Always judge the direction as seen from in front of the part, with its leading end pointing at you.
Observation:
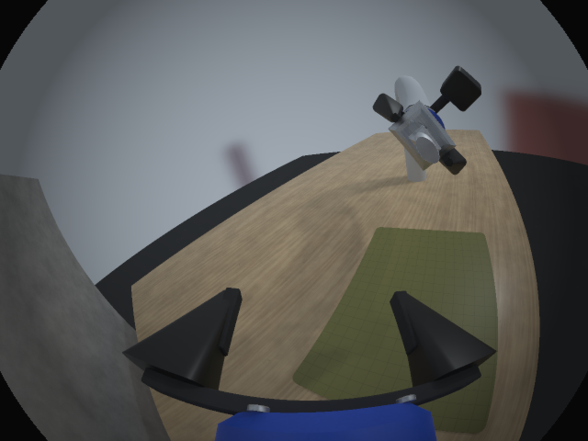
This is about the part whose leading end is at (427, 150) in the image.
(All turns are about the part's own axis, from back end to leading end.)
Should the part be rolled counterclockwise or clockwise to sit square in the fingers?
Counterclockwise
